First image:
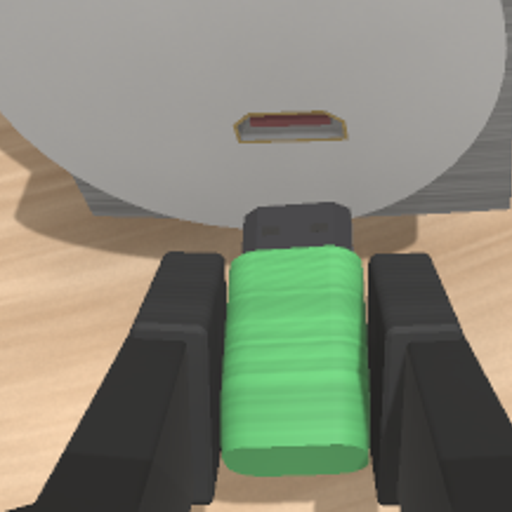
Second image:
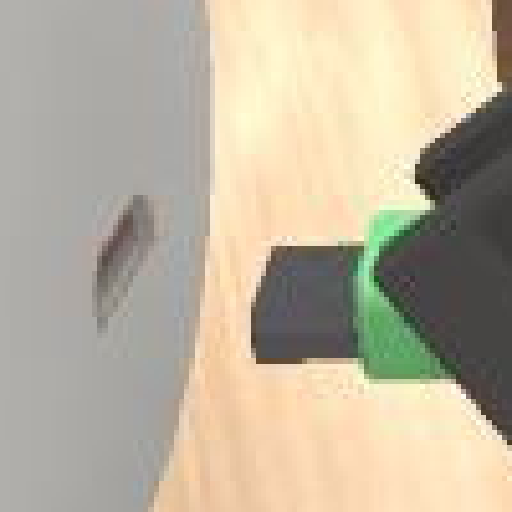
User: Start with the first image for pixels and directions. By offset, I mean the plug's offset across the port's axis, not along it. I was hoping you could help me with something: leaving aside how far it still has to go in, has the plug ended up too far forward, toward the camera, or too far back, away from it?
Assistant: back
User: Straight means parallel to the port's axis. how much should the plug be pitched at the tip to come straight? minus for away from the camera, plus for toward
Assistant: +2°
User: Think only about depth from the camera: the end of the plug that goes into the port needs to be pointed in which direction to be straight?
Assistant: Toward the camera
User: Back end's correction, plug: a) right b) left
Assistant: b
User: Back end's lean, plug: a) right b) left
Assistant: a
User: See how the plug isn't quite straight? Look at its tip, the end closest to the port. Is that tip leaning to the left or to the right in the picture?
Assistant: Left
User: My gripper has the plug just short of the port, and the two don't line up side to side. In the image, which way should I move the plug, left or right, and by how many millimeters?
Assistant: Left, 2.6 mm
